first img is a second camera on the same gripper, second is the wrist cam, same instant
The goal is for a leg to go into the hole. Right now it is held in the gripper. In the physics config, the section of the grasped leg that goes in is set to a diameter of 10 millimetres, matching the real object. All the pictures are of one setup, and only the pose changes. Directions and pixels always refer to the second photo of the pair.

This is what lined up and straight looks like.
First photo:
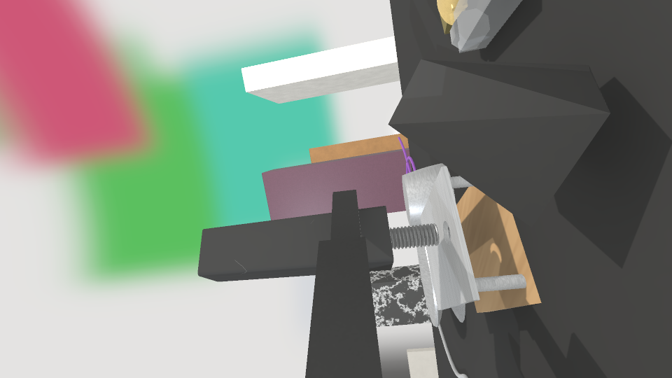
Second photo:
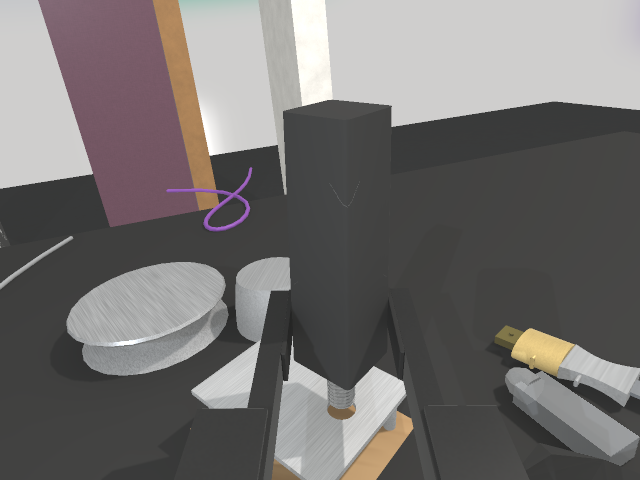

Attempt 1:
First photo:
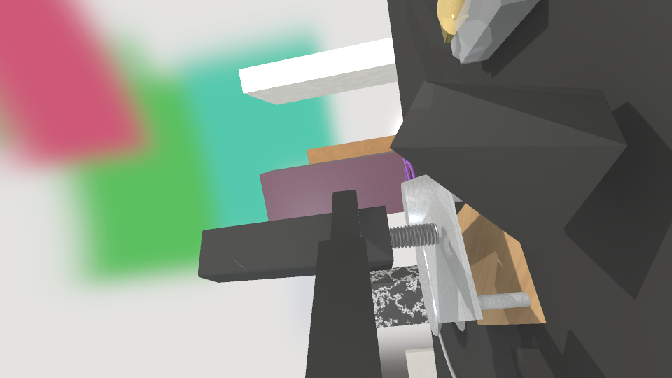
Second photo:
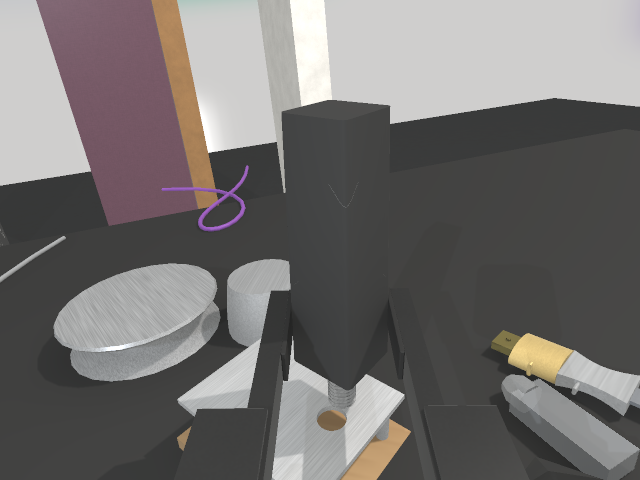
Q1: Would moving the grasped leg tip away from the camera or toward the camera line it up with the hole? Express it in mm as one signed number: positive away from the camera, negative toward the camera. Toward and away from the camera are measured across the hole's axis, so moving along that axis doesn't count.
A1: -5.4
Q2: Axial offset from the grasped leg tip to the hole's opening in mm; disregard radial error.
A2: 3.4 mm

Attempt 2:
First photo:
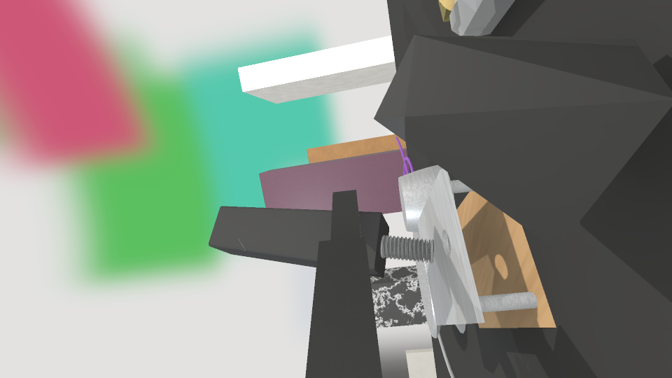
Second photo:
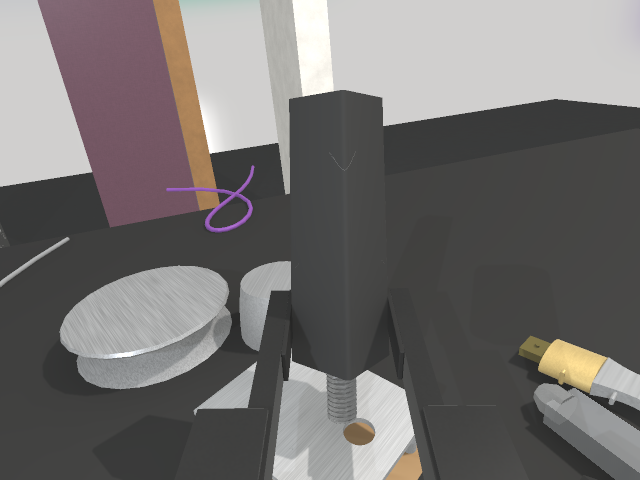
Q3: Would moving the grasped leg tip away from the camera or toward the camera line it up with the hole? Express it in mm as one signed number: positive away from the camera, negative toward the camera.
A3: -2.3
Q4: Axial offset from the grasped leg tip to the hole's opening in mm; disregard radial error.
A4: 4.1 mm

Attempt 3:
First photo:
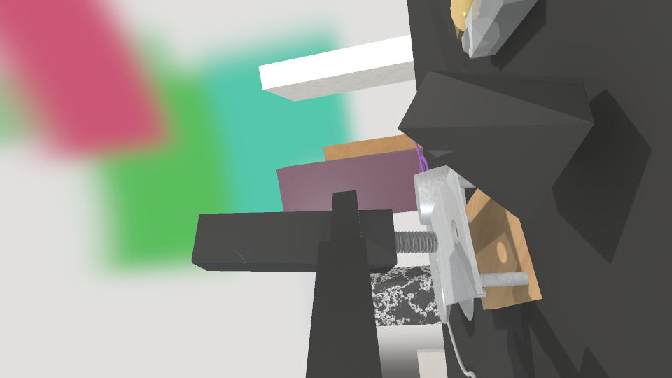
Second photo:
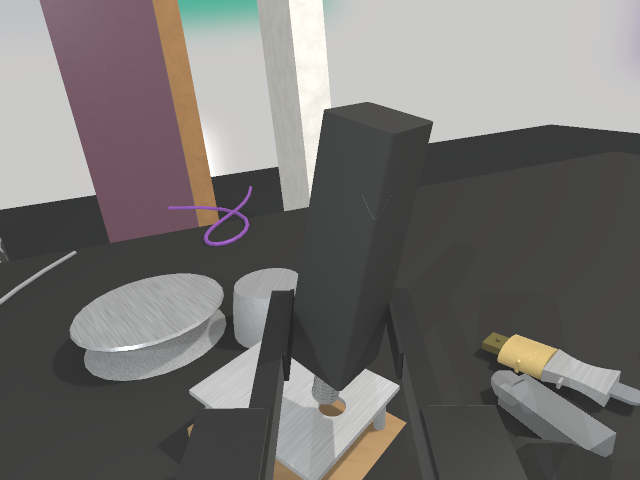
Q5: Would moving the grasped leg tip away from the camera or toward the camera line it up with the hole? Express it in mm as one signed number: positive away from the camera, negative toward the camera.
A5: 3.8
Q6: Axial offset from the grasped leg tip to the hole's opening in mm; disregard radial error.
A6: 9.5 mm
